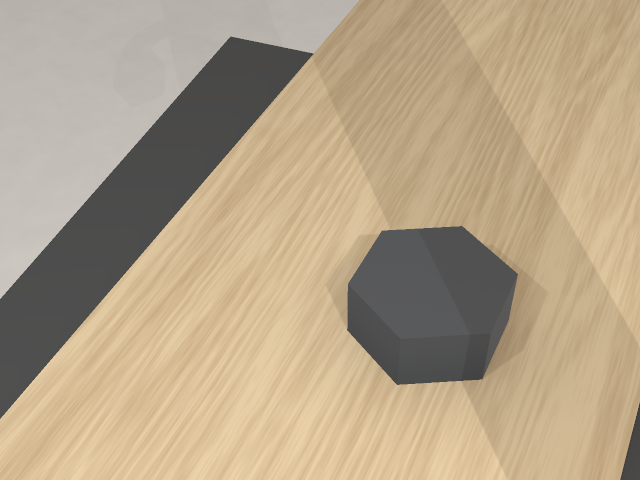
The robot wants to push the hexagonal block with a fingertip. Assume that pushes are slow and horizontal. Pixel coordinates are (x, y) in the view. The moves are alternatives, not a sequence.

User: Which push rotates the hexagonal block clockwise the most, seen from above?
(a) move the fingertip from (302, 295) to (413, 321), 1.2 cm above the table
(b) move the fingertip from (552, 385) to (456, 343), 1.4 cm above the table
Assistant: (b)
